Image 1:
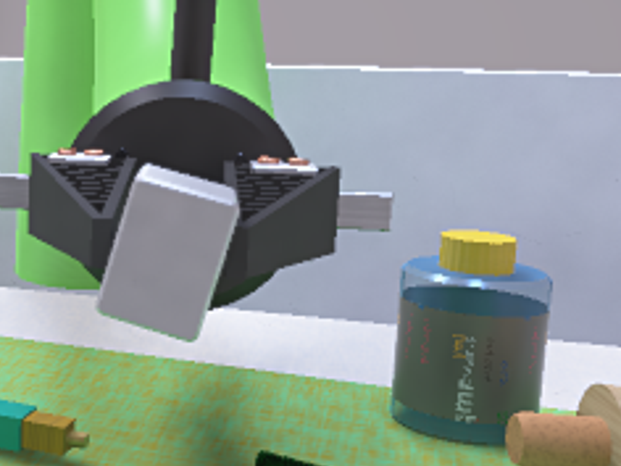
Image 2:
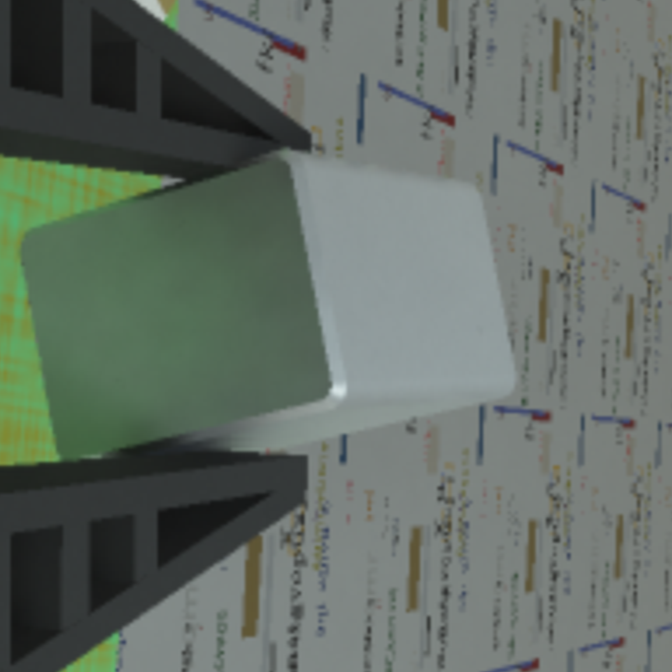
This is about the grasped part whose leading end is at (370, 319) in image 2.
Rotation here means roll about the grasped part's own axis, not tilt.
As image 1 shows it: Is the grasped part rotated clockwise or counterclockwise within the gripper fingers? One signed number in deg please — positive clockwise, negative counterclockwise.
14
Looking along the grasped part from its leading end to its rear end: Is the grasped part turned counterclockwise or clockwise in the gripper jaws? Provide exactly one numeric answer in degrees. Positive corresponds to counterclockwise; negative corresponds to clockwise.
-14
